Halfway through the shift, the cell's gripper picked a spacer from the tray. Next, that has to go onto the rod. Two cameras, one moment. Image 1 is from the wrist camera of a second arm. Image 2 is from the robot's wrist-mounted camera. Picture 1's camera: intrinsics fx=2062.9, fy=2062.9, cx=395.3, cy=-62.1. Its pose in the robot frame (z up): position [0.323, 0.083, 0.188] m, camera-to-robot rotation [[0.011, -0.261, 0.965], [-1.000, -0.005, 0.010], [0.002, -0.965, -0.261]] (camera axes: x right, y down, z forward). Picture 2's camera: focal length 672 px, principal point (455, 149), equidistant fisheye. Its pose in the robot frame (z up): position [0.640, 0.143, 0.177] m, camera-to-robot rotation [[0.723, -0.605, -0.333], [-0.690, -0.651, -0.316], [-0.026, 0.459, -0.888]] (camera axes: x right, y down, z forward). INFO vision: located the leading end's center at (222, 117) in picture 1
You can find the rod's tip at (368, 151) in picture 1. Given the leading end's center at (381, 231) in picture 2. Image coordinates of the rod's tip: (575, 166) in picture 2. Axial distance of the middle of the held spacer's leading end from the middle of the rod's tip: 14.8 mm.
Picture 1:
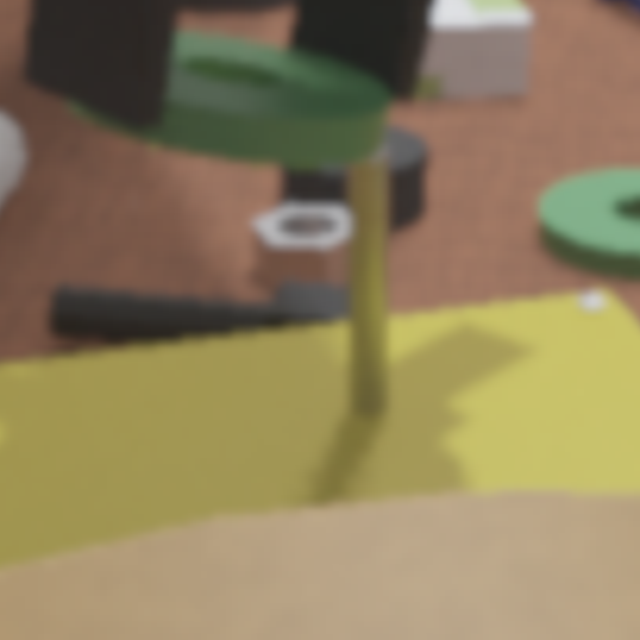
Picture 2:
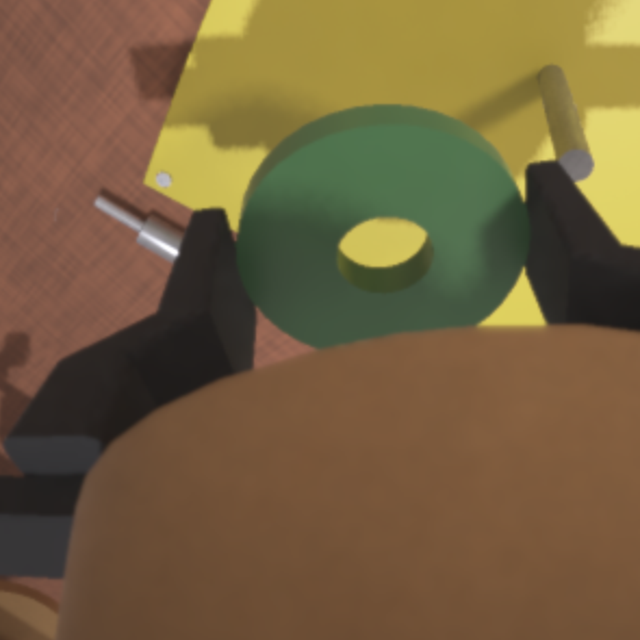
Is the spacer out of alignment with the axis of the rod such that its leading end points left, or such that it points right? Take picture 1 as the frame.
left
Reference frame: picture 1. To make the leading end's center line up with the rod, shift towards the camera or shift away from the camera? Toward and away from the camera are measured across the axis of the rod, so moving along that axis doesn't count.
away
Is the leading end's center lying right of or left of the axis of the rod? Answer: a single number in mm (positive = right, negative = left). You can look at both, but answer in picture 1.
-20.8
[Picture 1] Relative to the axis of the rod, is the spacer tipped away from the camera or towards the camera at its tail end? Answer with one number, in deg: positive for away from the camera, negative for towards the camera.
+6.0
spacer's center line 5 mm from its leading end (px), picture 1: (229, 82)
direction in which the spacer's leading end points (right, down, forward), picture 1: [-0.18, 0.97, 0.15]
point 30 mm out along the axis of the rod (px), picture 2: (603, 271)
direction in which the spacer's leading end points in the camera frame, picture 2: [-0.18, -0.49, 0.85]
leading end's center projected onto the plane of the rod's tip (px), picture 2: (391, 184)
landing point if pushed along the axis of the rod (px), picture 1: (225, 218)
